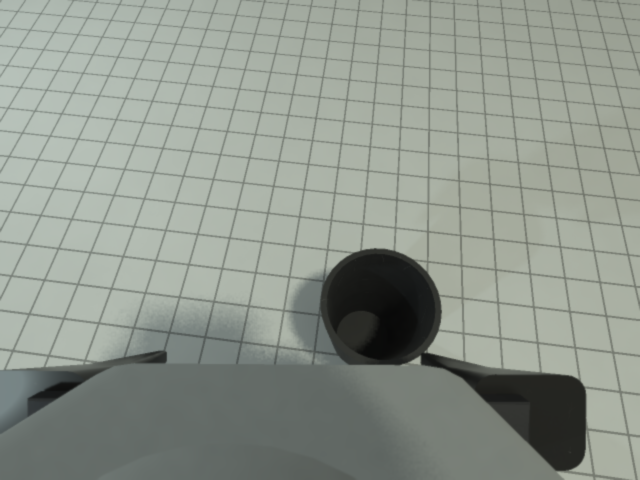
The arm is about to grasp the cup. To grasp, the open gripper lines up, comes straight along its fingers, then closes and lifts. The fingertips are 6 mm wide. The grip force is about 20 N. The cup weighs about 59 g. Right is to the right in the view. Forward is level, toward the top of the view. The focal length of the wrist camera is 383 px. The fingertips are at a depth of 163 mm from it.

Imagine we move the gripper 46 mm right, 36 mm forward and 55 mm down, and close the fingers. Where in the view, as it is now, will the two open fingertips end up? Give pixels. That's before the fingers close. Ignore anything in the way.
(286, 307) and (467, 308)

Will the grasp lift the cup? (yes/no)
yes
